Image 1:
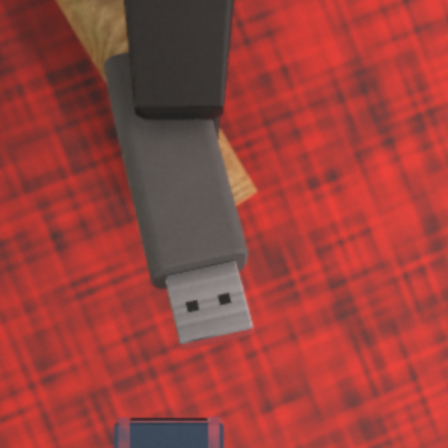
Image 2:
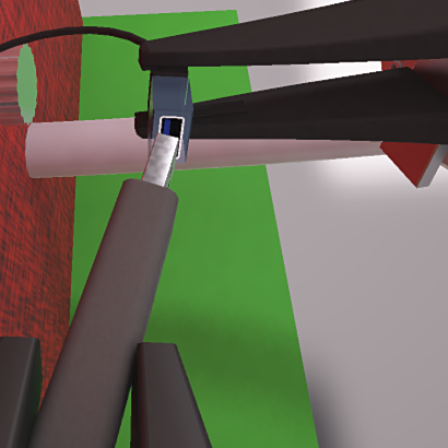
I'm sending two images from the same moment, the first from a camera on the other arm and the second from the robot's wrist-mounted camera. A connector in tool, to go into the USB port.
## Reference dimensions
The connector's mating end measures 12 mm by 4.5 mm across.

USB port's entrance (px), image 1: (168, 419)
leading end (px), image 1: (216, 339)
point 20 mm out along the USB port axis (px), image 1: (168, 293)
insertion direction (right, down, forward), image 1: [0.00, 1.00, -0.01]
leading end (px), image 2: (165, 152)
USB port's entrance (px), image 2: (170, 138)
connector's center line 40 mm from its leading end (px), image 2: (96, 374)
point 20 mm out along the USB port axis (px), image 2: (174, 207)
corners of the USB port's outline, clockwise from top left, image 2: (162, 117), (182, 118), (177, 157), (157, 156)
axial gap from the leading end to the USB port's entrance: 0.0126 m
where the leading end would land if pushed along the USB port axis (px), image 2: (163, 112)
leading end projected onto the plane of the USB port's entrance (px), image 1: (216, 418)
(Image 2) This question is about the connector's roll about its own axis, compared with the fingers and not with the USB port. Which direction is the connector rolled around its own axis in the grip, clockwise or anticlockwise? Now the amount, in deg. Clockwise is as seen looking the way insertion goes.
anticlockwise, 2°
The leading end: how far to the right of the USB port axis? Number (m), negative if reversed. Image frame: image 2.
-0.0011
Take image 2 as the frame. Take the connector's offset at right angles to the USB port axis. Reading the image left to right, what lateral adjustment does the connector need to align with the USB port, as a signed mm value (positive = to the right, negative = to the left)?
+1.1 mm
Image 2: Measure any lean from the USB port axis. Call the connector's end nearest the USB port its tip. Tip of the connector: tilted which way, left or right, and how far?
17° to the right
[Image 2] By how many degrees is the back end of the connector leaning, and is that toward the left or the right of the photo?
17°, toward the left.
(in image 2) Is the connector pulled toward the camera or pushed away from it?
pulled
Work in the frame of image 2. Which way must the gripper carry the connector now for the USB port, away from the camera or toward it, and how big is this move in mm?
Away from the camera, 7.9 mm.
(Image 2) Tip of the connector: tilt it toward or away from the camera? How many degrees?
Away, 11°
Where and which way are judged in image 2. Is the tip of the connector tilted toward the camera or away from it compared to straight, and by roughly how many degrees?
Toward the camera, 11°
